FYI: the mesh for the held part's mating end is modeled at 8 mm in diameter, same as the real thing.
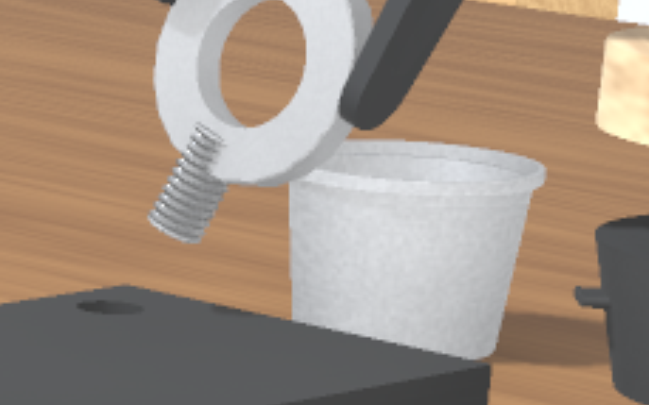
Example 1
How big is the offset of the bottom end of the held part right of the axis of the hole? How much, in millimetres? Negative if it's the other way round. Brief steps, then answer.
Tip at (173, 230), hole at (110, 307)
Gap along the axis ≈ 10.5 mm
Pushed straight in, it lands at (166, 309)
Its miss has a component of 56.3 px right
Scale that way ≈ 7.64 px/mm
Offset = 56.3 / 7.64 = 7.4 mm
Answer: 7.4
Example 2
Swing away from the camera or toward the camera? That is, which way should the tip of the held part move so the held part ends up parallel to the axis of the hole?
toward
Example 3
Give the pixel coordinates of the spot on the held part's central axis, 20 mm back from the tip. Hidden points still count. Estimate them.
(245, 94)
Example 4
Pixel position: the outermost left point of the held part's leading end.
(146, 217)
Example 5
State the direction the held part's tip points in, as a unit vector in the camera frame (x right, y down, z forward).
[-0.39, 0.81, 0.44]
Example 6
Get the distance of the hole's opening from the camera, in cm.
51.9 cm
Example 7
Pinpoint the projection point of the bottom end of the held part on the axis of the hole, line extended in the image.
(116, 228)
